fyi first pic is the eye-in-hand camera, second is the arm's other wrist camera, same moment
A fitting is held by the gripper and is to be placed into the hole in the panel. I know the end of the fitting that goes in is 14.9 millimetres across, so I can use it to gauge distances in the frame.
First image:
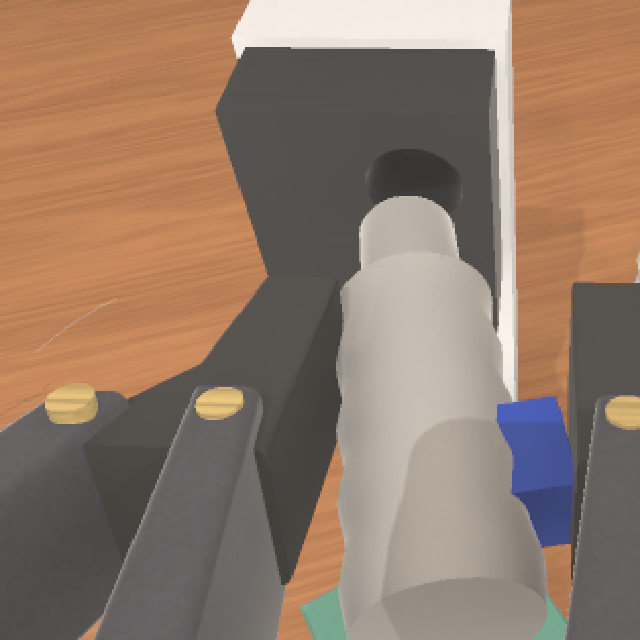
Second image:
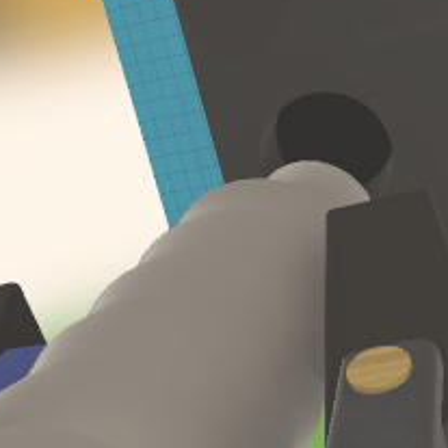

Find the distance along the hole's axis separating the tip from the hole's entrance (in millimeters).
15
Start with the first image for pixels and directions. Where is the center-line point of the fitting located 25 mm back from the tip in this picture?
[419, 346]
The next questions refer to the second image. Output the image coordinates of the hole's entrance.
[325, 158]
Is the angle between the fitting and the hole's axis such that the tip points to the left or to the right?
Right
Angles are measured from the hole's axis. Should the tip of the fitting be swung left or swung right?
It should be swung left.
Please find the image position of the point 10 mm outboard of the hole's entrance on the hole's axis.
[319, 176]
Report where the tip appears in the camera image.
[315, 220]
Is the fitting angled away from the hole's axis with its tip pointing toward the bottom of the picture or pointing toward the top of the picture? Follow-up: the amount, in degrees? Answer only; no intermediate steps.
6° up
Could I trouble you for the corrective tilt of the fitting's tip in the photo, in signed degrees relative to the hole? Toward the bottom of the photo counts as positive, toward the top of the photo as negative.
+6°
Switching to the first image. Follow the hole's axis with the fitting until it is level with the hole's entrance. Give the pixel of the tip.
[418, 169]
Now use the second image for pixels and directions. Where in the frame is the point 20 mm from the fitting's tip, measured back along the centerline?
[264, 290]
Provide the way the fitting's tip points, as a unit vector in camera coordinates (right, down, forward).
[0.28, -0.37, 0.89]
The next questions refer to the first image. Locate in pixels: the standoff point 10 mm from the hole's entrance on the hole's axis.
[407, 226]
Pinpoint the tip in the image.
[406, 231]
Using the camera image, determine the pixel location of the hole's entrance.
[414, 187]
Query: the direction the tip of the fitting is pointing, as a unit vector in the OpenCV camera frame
[-0.16, -0.67, 0.72]
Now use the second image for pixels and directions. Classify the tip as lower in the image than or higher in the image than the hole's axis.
Lower
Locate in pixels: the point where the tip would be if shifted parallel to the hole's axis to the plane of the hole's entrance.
[325, 190]
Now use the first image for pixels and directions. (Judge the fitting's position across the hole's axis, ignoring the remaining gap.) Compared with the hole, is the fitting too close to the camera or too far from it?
Too close
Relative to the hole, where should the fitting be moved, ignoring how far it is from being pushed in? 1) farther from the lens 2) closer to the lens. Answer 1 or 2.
1
